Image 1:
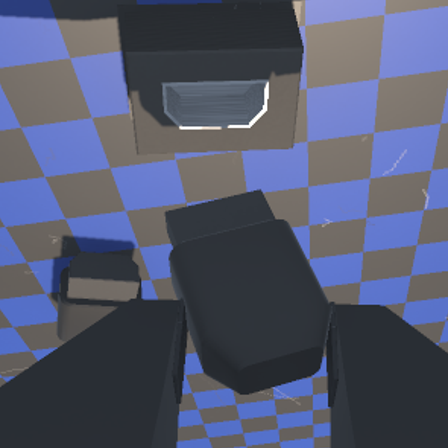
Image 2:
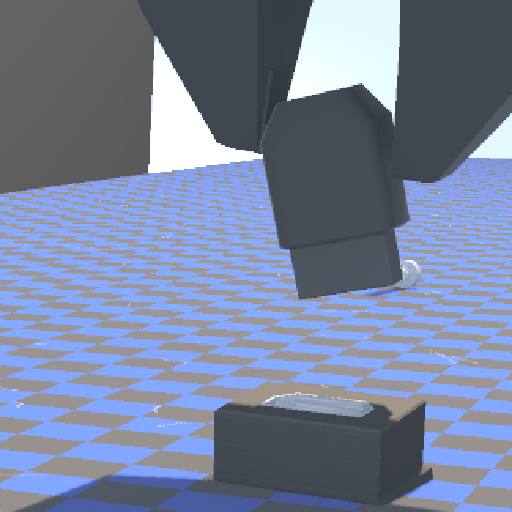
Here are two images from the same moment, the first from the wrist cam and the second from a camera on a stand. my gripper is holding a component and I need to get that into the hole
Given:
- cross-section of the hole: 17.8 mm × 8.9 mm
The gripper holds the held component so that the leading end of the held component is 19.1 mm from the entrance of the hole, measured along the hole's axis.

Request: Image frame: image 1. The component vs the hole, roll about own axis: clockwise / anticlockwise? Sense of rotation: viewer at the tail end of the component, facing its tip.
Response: Anticlockwise
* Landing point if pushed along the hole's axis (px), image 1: [206, 146]
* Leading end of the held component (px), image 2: [354, 288]
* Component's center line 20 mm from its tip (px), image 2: [333, 176]
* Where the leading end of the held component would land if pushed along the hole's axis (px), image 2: [349, 392]
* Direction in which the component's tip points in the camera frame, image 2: [0.22, 0.95, 0.21]
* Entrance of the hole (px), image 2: [320, 404]

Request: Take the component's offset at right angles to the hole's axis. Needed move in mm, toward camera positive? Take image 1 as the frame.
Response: 9.1 mm
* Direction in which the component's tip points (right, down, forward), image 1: [-0.33, -0.78, 0.53]
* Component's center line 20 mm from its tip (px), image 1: [249, 301]

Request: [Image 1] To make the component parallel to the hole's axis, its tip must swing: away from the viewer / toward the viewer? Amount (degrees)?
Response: 1° away
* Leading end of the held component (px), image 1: [213, 216]
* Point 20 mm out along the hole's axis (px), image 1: [224, 180]
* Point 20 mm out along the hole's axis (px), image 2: [324, 292]

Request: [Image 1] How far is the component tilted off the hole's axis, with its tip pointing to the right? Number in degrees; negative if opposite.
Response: -13
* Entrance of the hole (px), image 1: [215, 105]

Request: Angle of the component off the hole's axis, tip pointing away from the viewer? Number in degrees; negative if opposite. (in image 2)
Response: -5

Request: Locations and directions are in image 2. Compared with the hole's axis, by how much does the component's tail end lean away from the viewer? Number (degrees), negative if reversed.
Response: +5
